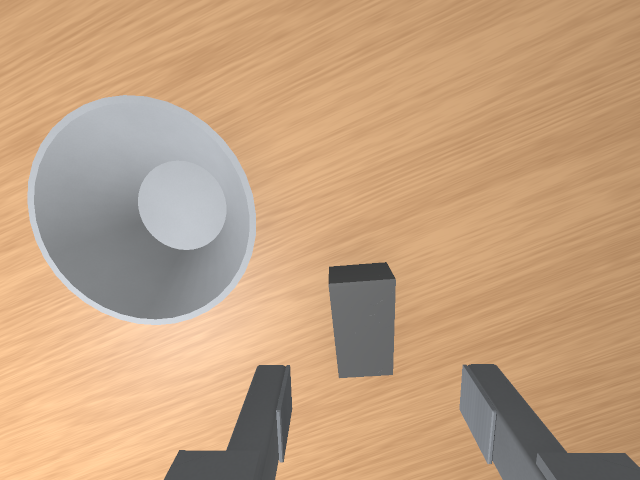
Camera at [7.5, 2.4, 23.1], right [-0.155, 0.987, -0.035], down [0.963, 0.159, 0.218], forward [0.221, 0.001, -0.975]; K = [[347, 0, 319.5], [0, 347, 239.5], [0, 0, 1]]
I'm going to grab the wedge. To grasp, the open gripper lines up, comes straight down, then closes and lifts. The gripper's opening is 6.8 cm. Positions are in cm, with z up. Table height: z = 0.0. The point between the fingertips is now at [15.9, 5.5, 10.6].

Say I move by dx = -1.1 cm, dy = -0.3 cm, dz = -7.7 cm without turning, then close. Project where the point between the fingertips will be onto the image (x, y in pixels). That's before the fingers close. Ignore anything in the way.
[359, 292]

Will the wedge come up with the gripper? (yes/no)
yes
